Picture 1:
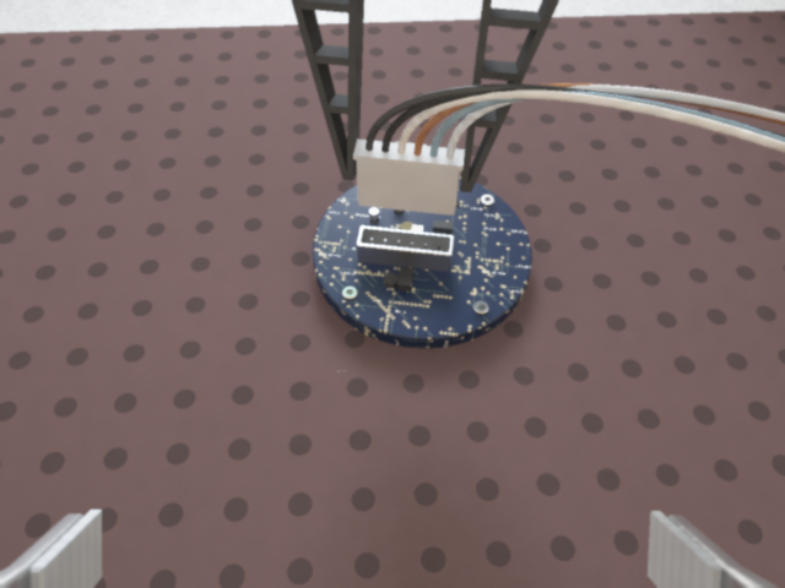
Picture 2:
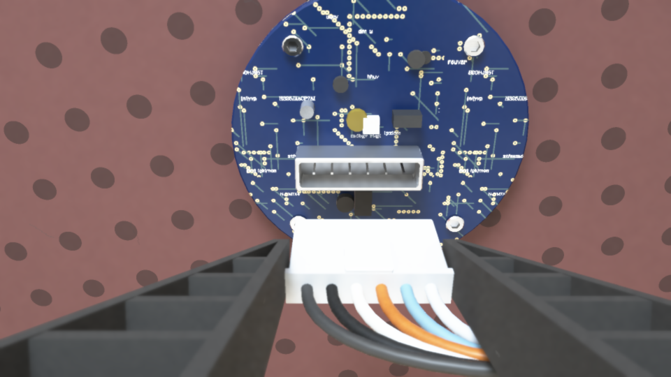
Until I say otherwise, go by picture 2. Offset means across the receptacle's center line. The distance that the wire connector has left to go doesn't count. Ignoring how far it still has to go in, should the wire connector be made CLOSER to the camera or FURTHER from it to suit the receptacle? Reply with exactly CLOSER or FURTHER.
CLOSER
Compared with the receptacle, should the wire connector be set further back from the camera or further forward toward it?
Further forward
